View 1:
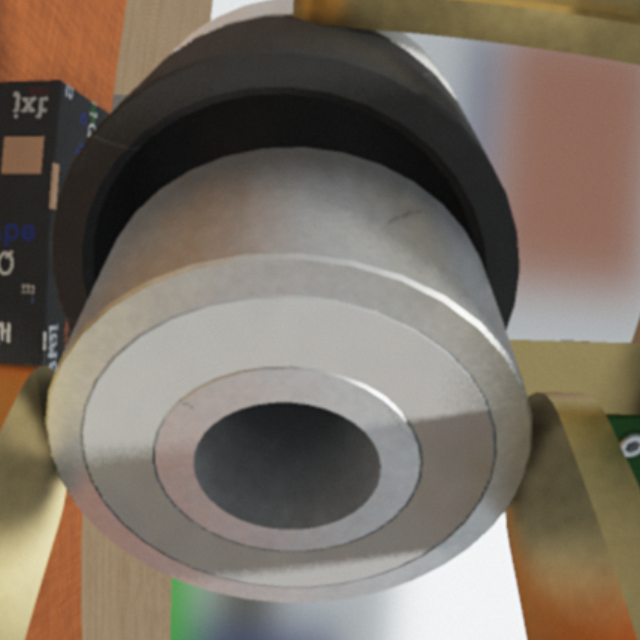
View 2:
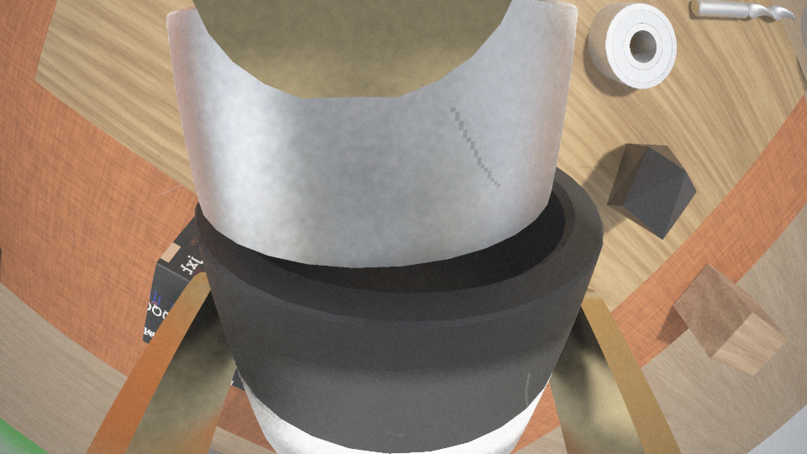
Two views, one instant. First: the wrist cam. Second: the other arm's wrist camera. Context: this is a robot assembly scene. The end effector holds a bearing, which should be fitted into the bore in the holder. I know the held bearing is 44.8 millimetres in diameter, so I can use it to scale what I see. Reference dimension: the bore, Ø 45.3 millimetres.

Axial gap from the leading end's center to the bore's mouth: 4 mm
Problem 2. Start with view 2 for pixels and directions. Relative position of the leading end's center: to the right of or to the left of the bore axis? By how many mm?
Left, 4 mm
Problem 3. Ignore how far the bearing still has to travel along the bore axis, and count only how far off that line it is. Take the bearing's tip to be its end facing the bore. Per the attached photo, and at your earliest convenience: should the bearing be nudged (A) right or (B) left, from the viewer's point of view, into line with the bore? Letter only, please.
A
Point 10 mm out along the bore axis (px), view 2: [404, 108]
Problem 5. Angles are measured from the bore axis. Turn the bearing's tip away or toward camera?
toward
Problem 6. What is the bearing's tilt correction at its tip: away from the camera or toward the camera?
The tip needs 2° toward the camera.
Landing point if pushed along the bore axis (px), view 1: [295, 317]
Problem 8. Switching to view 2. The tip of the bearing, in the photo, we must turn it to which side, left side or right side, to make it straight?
left
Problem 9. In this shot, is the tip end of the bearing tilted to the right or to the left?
It's tilted to the right.
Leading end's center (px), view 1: [294, 334]
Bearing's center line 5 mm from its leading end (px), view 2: [373, 122]
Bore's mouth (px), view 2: [400, 179]
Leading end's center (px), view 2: [374, 159]
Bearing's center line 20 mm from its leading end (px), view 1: [287, 464]
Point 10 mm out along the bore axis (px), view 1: [273, 340]
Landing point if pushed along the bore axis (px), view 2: [373, 184]
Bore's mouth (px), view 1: [280, 290]
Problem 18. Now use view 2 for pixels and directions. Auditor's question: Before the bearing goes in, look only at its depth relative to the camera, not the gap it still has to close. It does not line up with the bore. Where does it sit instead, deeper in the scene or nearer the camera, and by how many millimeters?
Nearer the camera, 2 mm
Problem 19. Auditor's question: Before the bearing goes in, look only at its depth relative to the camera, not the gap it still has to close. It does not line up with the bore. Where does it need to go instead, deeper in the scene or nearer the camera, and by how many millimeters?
Deeper in the scene, 2 mm
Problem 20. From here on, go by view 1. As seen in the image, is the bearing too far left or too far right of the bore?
Too far right
